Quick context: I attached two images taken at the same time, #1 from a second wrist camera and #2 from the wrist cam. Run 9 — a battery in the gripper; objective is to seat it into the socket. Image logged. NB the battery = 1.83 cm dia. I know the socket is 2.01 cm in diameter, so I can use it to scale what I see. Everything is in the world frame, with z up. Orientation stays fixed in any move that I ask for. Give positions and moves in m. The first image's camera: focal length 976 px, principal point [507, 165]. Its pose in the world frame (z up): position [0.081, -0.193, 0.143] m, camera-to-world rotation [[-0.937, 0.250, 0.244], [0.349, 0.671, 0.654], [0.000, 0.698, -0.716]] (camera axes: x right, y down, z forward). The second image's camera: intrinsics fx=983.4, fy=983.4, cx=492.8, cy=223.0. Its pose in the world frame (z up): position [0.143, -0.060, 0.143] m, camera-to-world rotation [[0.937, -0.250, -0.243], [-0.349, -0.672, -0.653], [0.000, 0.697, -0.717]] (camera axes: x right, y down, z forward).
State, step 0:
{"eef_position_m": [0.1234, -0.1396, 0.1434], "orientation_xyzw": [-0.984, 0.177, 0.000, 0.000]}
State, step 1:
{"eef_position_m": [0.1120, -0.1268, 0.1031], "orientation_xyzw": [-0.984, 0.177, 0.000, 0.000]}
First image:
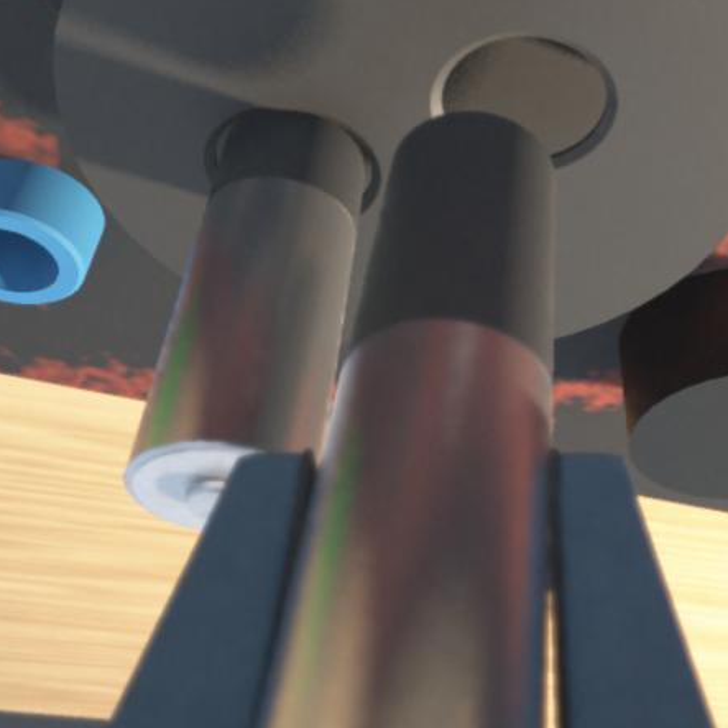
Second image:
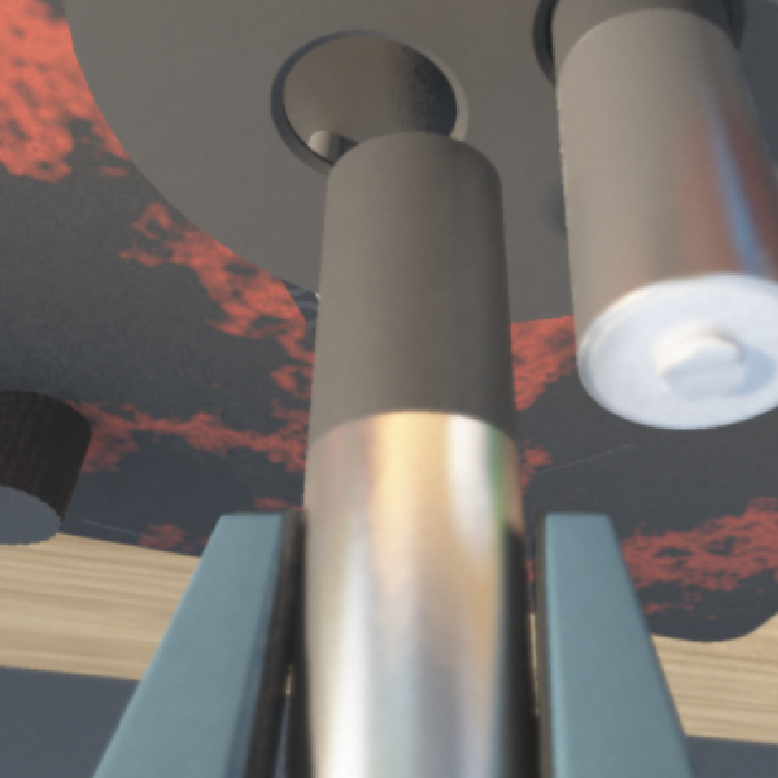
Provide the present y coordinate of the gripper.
-0.1268
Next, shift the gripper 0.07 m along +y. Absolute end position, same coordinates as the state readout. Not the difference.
[0.1120, -0.0568, 0.1031]
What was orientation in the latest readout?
[-0.984, 0.177, 0.000, 0.000]
